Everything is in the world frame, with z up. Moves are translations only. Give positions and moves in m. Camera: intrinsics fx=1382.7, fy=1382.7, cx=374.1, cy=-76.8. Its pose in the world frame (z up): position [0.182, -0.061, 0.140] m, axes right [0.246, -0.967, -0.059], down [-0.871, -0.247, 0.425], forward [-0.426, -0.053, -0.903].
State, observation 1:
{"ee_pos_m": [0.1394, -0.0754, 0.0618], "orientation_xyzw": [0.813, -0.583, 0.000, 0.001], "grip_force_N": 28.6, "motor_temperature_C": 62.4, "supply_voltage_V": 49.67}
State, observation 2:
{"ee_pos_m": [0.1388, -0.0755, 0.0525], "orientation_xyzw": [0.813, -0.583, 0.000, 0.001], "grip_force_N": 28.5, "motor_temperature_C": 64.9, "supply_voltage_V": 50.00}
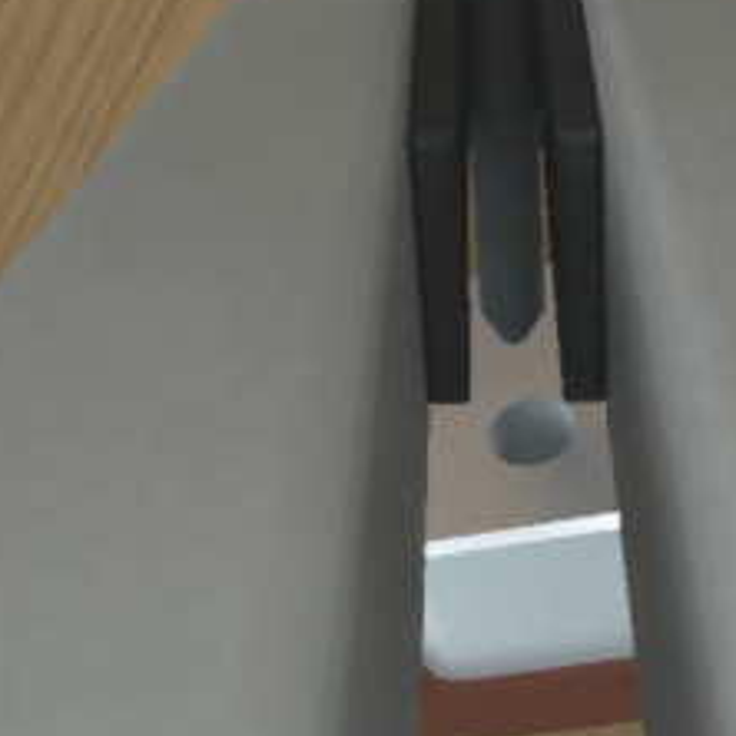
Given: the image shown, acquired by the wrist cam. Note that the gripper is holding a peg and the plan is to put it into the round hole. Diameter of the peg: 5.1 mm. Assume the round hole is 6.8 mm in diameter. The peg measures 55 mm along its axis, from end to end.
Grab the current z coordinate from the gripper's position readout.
0.0525 m

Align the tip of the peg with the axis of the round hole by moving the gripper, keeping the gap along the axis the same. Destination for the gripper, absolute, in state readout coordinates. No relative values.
[0.1388, -0.0755, 0.0574]

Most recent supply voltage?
50.00 V

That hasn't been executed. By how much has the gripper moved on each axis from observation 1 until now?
[-0.0006, -0.0001, -0.0093]
